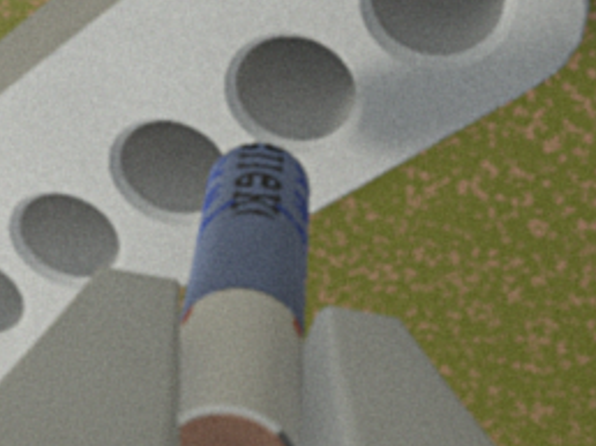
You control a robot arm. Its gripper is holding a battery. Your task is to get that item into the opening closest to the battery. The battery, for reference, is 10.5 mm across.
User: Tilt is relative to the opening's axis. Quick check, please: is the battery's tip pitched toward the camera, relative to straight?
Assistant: No
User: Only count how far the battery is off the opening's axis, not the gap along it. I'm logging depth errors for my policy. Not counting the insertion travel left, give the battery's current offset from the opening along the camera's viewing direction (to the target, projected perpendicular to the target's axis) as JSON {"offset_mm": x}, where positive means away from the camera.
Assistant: {"offset_mm": 4.8}
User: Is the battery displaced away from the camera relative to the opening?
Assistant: Yes
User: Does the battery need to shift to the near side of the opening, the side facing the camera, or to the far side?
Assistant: near
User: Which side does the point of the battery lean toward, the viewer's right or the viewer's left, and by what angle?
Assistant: The viewer's left, 6°
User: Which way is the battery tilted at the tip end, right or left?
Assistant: Left
